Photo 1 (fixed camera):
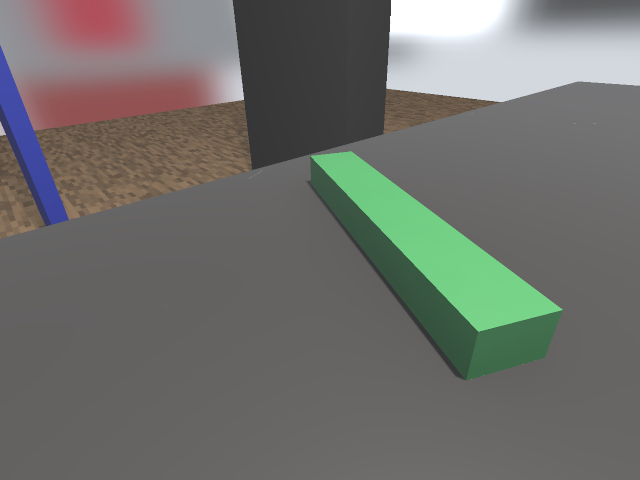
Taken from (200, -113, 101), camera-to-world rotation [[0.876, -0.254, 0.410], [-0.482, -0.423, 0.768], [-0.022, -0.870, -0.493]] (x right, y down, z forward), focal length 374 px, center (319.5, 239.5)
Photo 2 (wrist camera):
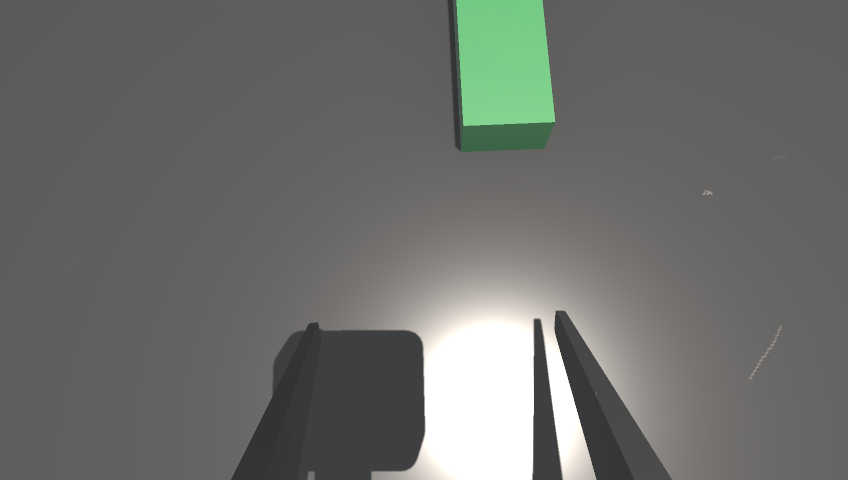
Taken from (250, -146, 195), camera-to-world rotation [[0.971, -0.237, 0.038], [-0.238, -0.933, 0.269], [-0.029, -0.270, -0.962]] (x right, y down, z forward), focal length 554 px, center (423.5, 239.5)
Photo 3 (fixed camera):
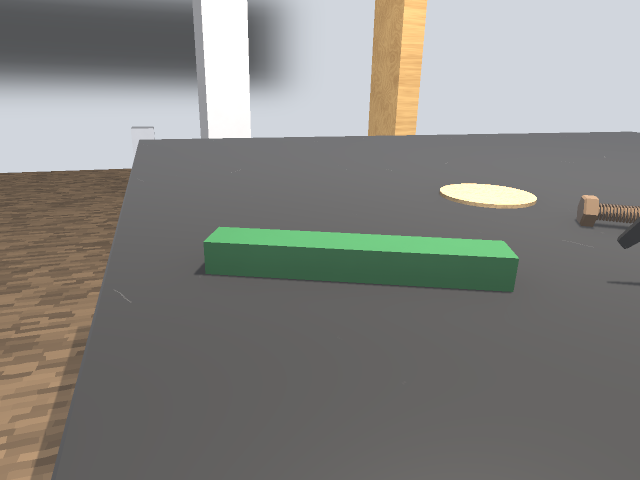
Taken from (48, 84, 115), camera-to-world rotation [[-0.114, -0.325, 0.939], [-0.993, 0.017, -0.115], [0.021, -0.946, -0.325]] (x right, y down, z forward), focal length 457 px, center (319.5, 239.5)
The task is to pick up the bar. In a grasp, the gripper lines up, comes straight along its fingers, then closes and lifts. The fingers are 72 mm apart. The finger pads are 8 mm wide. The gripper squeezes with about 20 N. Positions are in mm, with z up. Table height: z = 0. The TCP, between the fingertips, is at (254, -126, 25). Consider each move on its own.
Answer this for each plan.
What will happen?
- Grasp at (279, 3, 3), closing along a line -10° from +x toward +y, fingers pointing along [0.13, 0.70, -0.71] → A finger hits the bar on the way in.
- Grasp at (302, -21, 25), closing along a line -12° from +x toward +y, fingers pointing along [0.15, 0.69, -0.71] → The fingers miss it, and close on air.
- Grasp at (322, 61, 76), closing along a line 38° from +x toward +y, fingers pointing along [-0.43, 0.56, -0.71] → The fingers miss it, and close on air.
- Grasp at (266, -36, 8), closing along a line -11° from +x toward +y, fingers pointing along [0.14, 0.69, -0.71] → A finger hits the bar on the way in.
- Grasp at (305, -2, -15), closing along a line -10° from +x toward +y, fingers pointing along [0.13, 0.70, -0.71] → A finger hits the table on the way in.
